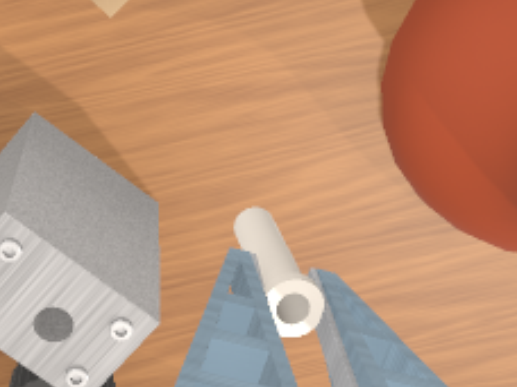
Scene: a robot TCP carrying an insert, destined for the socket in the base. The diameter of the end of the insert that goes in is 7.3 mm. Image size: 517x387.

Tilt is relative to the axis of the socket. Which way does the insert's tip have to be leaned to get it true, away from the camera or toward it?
Toward

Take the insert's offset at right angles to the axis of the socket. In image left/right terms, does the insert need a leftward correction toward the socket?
Yes

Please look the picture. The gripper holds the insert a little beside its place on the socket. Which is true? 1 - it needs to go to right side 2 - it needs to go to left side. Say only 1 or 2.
2

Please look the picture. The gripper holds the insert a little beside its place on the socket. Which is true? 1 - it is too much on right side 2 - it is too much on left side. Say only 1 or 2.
1

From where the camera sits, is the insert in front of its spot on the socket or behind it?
in front

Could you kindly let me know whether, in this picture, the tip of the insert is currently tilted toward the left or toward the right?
The tip is tilted toward the left.

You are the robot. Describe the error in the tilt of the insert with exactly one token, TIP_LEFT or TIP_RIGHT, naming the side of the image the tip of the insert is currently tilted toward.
TIP_LEFT

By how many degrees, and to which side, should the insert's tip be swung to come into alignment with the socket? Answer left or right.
7 degrees, right
